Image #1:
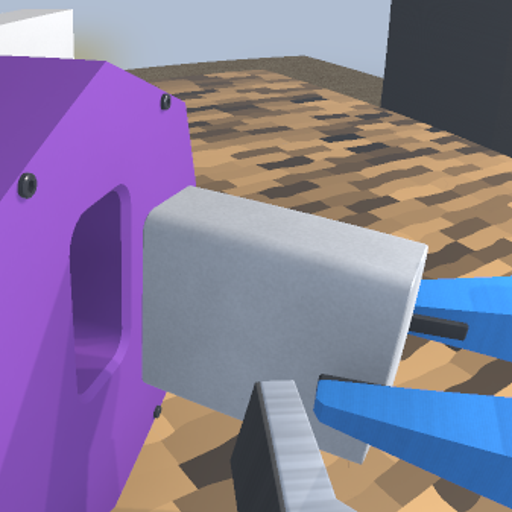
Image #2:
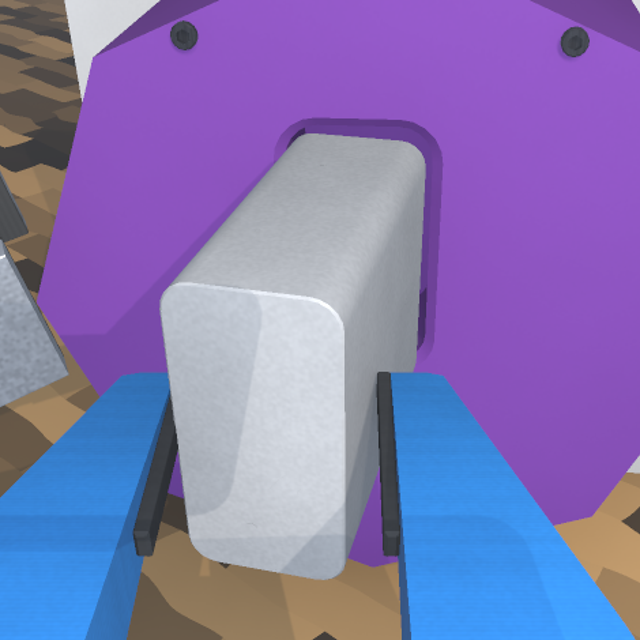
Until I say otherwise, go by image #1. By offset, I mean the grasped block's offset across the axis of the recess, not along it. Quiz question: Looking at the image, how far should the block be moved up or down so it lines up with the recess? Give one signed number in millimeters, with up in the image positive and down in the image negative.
-6.2 mm

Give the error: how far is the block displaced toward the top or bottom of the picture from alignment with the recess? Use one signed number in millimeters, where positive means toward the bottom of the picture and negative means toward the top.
-6.2 mm

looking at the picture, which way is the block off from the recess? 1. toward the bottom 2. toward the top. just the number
2

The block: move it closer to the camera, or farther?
Farther

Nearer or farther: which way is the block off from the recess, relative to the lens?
Nearer

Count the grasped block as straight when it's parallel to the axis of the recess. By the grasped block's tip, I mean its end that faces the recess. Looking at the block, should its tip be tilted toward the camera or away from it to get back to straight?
toward

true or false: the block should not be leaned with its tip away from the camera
true

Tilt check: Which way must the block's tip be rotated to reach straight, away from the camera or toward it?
The tip must be rotated 7° toward the camera.

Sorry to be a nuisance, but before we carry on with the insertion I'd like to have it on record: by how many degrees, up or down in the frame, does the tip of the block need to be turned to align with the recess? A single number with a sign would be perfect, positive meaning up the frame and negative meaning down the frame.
-4°
